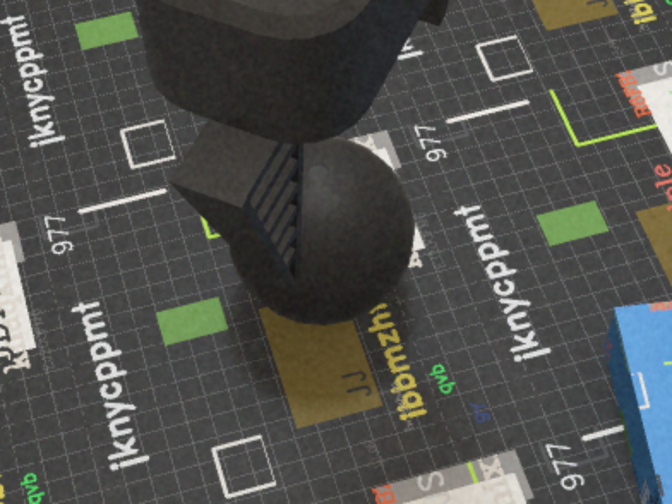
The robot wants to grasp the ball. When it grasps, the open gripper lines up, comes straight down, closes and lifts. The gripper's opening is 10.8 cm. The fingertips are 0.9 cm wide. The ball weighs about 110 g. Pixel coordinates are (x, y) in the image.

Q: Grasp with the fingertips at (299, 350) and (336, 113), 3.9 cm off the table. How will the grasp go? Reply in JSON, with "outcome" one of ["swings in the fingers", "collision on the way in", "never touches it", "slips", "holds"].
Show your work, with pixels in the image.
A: Way in: clear.
The fingers overlap it by 3.1 cm from their tips.
Width at the pads: 6.8 cm
Once gripped, the pads press on it about 10° from head-on.
Weight: about 110 g
Center of mass: (321, 231), 0.1 cm horizontally from the middle of where it's gripped
The pads can hold that.
Answer: {"outcome": "holds"}
